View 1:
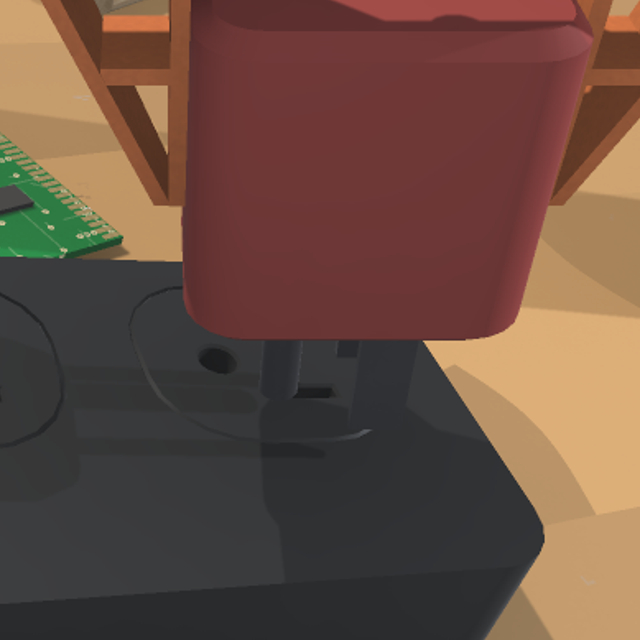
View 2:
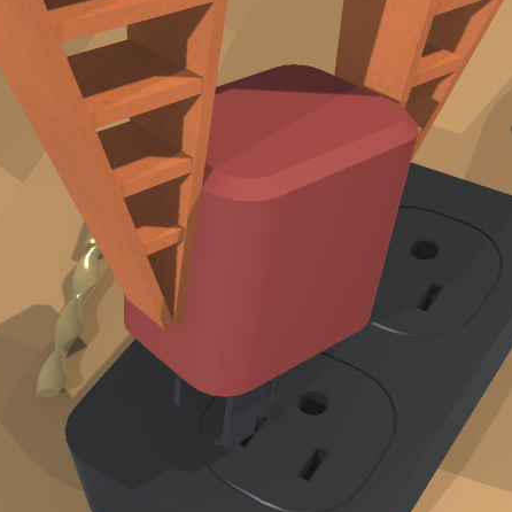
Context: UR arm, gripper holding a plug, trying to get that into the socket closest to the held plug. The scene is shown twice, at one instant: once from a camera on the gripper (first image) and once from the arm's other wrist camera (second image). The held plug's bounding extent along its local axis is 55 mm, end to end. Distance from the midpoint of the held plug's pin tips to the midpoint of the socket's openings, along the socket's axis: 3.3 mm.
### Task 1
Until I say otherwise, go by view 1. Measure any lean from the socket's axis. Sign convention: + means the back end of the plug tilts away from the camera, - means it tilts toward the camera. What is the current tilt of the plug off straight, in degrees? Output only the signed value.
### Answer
-8

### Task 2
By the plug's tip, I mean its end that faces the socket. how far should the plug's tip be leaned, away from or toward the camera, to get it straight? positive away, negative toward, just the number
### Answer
-8°

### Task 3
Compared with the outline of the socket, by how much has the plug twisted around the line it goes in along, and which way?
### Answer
Clockwise, 15°.

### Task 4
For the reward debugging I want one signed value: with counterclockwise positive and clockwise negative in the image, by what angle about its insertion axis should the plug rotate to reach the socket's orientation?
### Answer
15°

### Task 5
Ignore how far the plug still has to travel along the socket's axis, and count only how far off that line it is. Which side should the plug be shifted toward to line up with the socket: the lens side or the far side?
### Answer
the far side

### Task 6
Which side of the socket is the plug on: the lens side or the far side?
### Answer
the lens side

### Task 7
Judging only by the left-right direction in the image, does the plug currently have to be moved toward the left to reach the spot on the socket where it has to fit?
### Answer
Yes

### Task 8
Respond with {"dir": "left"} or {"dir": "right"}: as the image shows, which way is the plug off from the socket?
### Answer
{"dir": "right"}

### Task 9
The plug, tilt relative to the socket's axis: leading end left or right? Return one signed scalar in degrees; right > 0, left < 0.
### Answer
11
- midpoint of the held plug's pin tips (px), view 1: (325, 390)
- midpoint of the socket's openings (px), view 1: (259, 358)
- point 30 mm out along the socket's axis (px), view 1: (332, 161)
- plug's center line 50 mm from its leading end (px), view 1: (376, 19)
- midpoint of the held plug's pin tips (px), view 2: (234, 406)
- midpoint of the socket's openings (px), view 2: (296, 424)
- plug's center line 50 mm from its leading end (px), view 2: (270, 148)
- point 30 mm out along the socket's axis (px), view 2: (302, 316)
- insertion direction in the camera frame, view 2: [0.14, 0.58, 0.80]
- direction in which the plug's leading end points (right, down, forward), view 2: [0.00, 0.73, 0.68]
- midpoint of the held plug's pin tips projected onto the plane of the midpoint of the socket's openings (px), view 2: (235, 417)
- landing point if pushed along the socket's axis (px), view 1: (316, 410)
